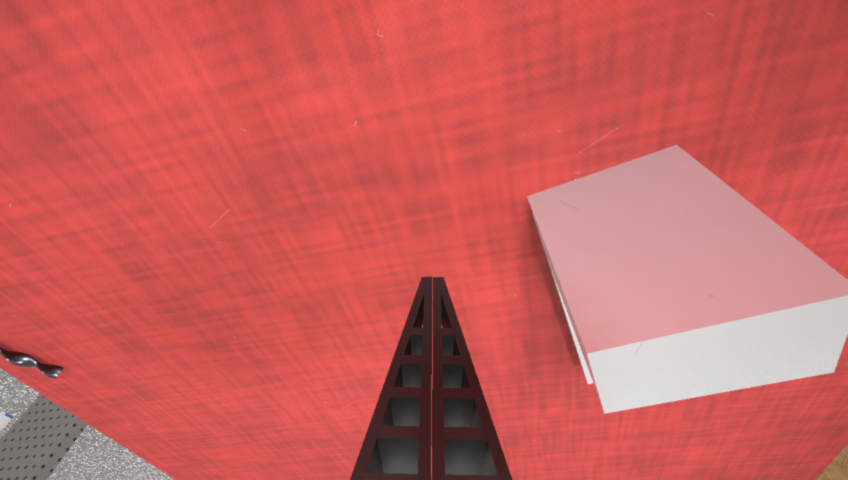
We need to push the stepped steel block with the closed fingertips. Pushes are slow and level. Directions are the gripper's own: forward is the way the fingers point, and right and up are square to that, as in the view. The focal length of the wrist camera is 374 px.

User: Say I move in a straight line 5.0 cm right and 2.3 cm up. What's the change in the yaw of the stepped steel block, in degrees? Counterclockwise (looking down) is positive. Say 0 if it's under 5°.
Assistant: -19
